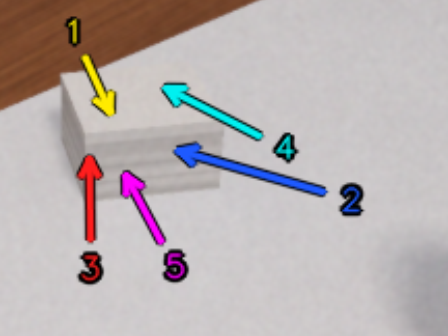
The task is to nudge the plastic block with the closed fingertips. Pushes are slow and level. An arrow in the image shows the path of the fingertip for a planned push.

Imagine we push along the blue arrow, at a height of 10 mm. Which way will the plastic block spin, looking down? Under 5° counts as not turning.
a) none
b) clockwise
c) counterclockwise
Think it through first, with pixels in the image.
The push goes from (323, 191) to (178, 150).
In the image, it goes mostly left.
The center of mass is at (138, 129). Projected to the push's height, it's at (137, 137).
The push's line passes through the center of mass.
Pushing left, through the center of mass, slides it with almost no turn.
Answer: a
